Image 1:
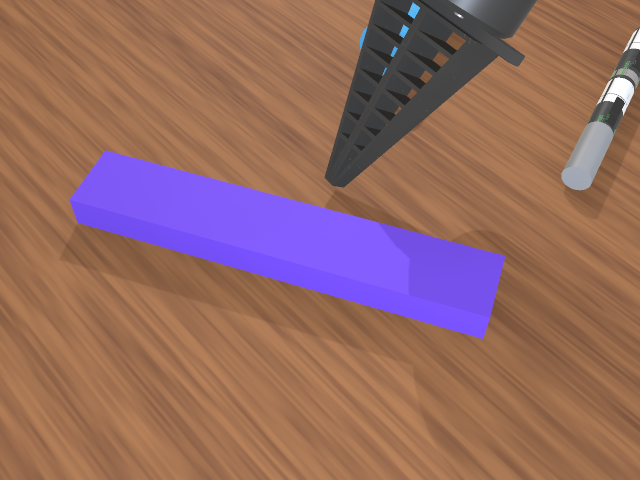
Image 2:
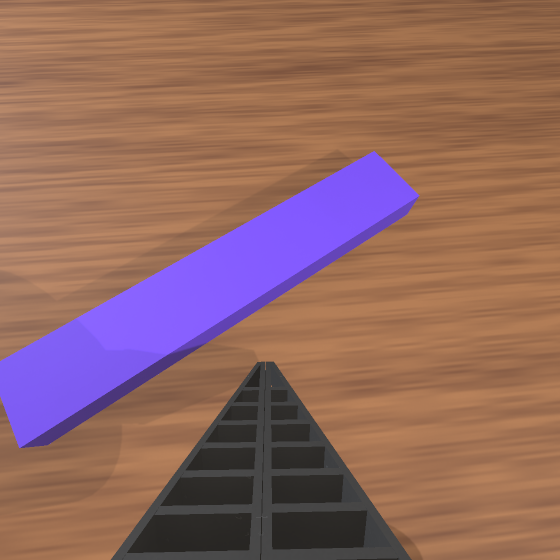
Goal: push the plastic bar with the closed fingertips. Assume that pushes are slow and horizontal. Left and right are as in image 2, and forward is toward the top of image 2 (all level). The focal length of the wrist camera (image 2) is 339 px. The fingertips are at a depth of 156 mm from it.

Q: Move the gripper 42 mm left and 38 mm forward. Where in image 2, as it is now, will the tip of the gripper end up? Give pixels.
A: (182, 292)

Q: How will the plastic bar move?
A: It slides, and turns clockwise by about 15° (seen from above).

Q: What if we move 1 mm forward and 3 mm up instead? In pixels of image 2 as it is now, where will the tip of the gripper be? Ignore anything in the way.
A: (265, 367)

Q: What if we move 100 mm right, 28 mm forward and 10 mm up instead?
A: (479, 309)

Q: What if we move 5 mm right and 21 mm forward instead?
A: (276, 326)

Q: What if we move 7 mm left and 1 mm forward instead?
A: (251, 368)
